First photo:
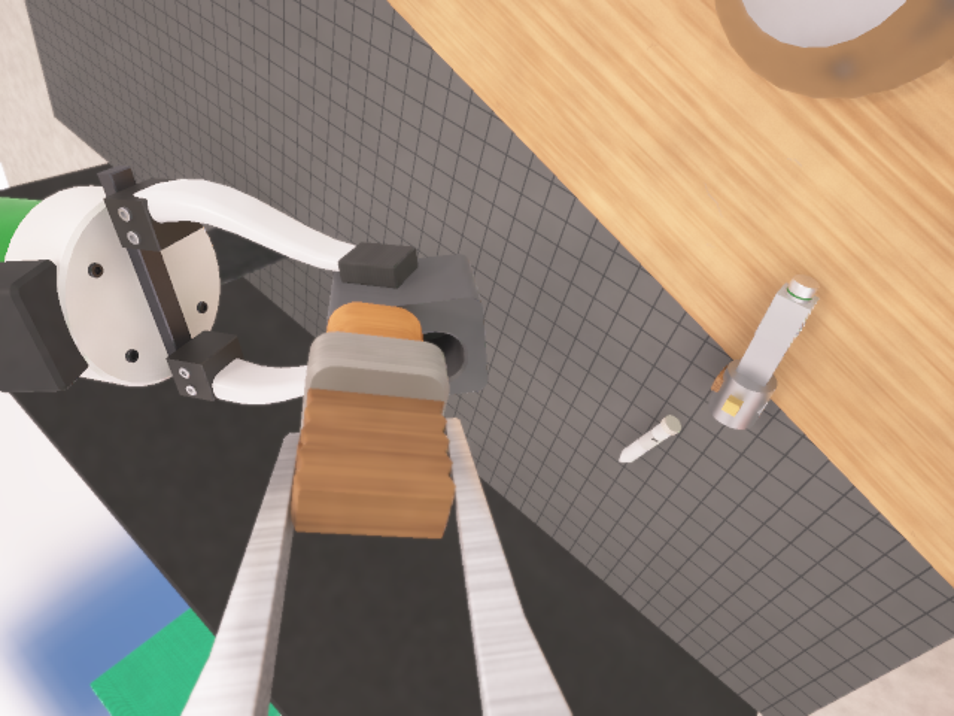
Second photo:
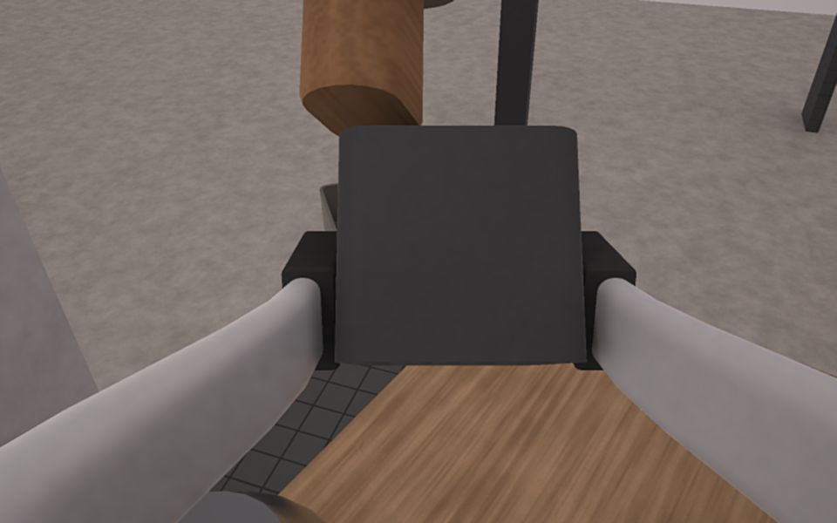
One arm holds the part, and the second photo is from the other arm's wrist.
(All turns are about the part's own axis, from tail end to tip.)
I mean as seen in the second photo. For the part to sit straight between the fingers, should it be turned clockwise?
yes
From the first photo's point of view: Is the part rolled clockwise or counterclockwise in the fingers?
clockwise
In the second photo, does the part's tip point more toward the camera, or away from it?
toward
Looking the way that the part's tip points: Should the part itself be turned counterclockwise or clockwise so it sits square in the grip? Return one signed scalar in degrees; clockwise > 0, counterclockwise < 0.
-13
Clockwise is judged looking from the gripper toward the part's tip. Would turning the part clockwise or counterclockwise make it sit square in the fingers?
counterclockwise
